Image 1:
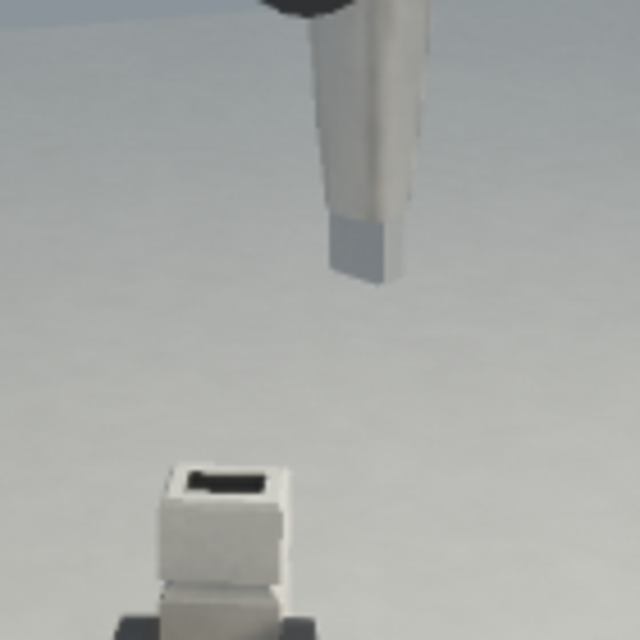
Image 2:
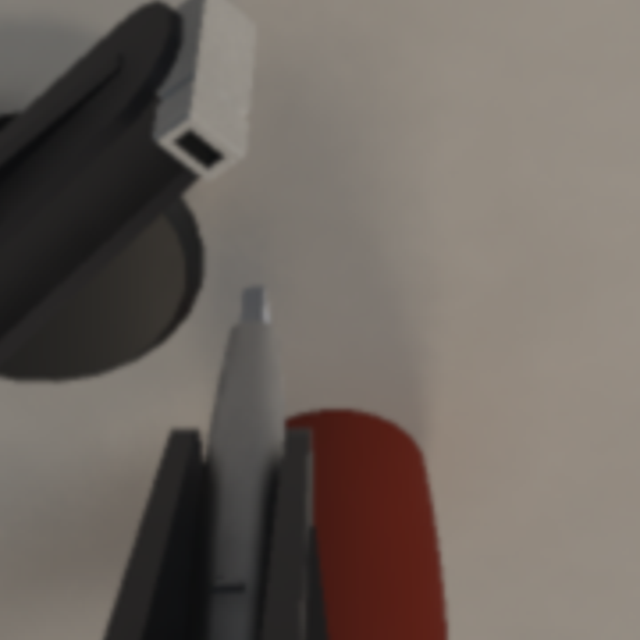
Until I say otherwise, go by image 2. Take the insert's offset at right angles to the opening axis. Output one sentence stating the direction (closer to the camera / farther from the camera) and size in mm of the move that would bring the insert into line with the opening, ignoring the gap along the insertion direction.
Move it 5.9 mm closer to the camera.
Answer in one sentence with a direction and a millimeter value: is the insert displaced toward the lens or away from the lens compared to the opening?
It is displaced 5.9 mm away from the lens.
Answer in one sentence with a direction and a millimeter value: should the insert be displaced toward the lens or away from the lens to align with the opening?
It should be displaced 5.9 mm toward the lens.
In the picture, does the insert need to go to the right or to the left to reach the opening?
It needs to go to the left.
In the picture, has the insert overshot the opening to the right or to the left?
It has overshot to the right.
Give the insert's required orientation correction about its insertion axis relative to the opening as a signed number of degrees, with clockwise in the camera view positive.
-37.3°
